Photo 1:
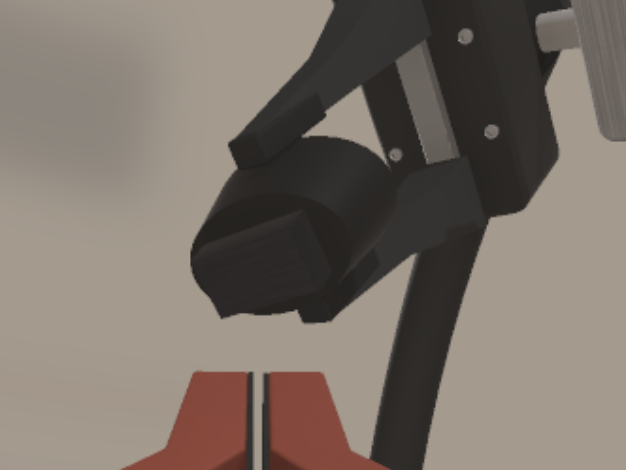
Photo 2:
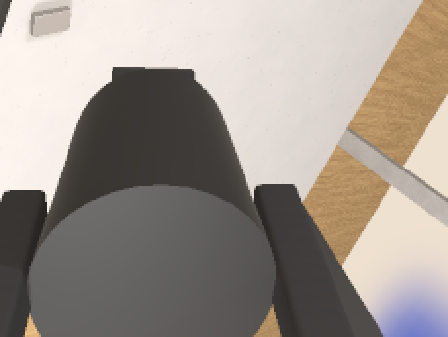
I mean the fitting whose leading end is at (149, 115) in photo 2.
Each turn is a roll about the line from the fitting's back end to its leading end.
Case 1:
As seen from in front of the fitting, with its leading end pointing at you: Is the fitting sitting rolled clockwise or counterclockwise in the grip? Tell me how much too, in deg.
3 degrees counterclockwise
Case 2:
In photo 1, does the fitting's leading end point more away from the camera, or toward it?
Toward
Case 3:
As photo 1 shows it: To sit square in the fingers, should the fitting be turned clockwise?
Yes
